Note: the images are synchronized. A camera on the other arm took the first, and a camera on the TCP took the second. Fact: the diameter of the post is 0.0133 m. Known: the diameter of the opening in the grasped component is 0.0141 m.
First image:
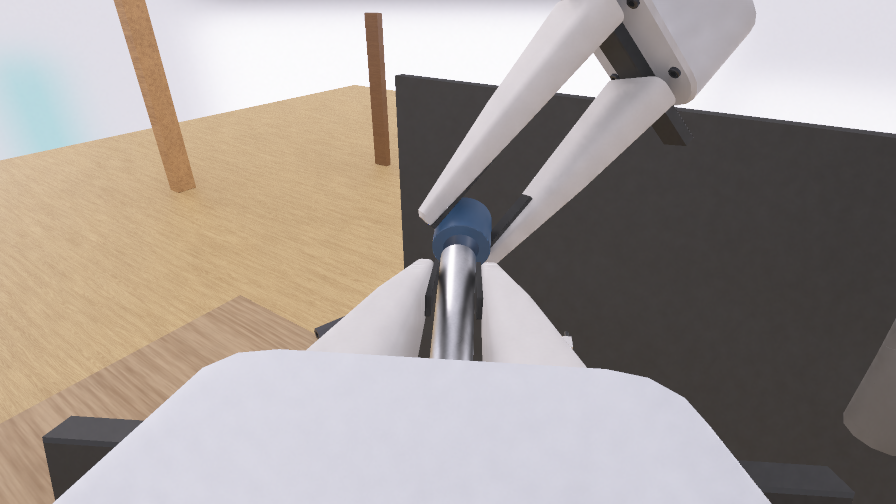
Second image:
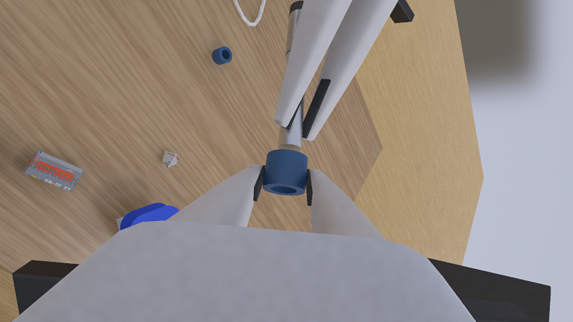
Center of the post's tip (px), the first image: (458, 257)
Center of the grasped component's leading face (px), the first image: (461, 248)
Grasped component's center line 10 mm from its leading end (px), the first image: (462, 233)
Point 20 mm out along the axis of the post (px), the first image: (460, 226)
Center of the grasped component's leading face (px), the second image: (287, 157)
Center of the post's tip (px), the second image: (289, 148)
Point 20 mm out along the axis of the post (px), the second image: (286, 182)
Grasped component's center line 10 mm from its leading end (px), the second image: (285, 174)
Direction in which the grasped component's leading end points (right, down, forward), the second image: [0.11, -0.93, 0.35]
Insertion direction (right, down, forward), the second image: [0.08, -0.94, 0.33]
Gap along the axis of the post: 6 mm
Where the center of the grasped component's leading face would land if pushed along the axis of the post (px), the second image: (288, 148)
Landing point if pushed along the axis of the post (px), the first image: (460, 258)
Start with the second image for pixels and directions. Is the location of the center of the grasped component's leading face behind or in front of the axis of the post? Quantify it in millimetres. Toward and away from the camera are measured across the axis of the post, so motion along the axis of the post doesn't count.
1 mm in front
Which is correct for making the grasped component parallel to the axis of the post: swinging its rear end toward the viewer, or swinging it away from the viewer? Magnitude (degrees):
1 degree away
